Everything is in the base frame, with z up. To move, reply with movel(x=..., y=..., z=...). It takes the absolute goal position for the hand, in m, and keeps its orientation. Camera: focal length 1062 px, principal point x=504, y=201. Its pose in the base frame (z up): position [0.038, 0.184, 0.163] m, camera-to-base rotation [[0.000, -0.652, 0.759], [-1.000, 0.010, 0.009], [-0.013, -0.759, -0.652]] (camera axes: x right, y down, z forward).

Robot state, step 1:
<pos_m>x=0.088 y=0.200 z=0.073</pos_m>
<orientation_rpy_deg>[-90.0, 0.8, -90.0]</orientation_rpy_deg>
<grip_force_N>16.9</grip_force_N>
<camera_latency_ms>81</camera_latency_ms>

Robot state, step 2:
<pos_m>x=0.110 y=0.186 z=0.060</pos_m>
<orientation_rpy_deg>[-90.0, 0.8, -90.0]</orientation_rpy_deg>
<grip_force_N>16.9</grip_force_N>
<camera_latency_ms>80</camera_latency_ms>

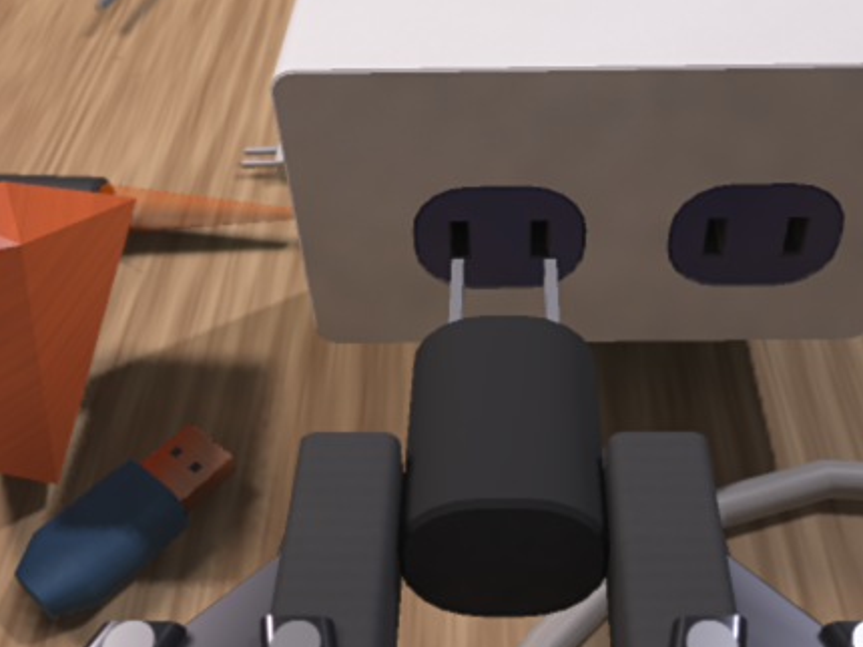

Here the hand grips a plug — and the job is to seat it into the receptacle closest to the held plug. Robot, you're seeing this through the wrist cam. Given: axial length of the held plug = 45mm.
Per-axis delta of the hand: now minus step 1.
x=0.022 y=-0.014 z=-0.013
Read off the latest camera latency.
80 ms
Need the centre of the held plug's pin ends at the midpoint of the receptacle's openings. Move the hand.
movel(x=0.129, y=0.187, z=0.049)
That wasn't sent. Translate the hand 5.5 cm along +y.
movel(x=0.110, y=0.241, z=0.060)
